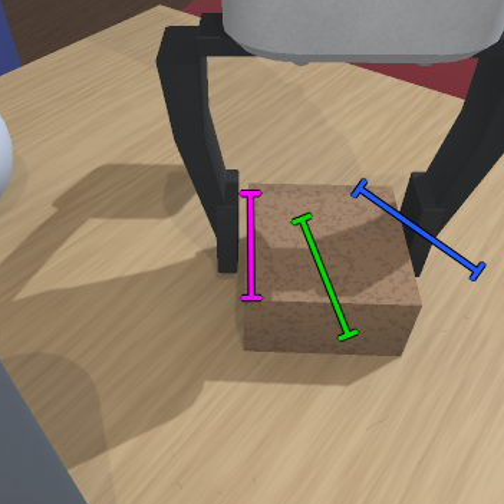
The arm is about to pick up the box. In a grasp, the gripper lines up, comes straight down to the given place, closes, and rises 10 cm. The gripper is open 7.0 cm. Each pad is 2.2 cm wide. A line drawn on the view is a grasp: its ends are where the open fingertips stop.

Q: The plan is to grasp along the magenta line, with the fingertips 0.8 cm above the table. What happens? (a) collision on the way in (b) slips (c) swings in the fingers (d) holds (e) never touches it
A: a
